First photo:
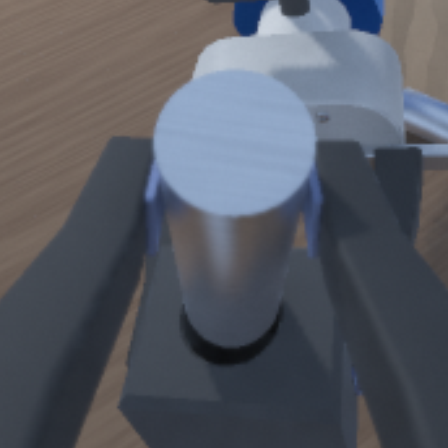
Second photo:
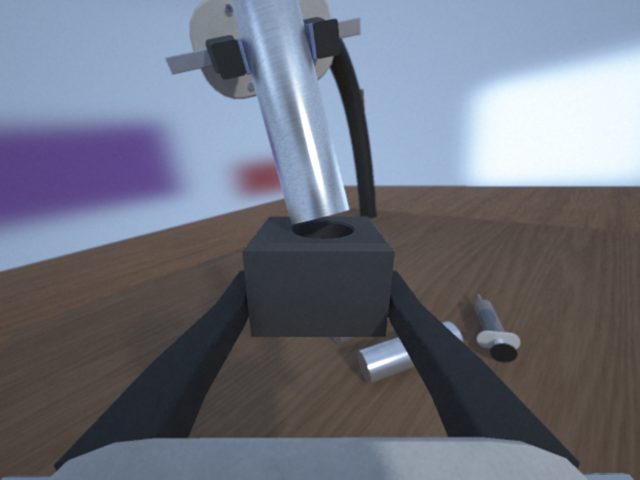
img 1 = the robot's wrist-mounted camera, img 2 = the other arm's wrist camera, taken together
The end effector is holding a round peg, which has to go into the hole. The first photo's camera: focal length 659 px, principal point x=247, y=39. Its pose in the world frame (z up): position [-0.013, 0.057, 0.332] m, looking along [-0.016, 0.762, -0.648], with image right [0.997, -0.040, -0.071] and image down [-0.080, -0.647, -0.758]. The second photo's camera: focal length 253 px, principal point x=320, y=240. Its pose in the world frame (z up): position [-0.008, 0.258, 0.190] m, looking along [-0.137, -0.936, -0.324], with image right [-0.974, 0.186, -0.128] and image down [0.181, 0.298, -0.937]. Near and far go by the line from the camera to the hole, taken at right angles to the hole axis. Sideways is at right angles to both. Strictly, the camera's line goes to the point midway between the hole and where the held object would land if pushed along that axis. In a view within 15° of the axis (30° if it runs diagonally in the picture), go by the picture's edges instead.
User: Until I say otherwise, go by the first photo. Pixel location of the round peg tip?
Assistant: x=232, y=295
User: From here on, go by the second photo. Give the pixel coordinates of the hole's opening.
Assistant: x=322, y=228
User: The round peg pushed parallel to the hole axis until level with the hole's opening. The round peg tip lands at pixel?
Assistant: x=320, y=229
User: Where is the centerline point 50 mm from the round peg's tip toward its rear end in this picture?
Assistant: x=290, y=101
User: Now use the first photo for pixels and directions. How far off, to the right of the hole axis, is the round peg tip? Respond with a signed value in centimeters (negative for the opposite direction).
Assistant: 0.2
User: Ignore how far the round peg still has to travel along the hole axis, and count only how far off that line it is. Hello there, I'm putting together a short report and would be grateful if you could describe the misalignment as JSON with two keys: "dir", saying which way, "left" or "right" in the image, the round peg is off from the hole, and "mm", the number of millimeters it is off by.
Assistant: {"dir": "right", "mm": 2}
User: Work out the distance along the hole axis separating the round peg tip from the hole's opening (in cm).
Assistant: 0.6 cm
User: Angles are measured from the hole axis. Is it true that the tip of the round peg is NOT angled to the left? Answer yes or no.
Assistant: no
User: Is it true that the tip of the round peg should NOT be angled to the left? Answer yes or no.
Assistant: yes
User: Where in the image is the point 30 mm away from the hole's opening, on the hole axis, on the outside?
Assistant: x=205, y=252
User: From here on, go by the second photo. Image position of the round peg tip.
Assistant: x=320, y=216
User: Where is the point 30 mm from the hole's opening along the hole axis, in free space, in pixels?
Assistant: x=323, y=160
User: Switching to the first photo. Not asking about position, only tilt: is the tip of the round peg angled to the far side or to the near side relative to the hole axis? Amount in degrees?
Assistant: far side, 18 deg
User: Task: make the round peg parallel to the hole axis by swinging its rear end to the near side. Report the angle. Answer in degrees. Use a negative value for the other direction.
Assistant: -18
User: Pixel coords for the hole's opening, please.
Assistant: x=231, y=313
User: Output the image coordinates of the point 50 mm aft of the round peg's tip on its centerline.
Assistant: x=233, y=228
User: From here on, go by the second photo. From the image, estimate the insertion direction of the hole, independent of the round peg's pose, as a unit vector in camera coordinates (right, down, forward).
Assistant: [0.00, 0.94, 0.33]
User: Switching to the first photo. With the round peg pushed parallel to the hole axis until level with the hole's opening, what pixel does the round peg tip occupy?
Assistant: x=236, y=306
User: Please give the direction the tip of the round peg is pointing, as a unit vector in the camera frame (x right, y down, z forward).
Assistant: [-0.02, 0.59, 0.81]
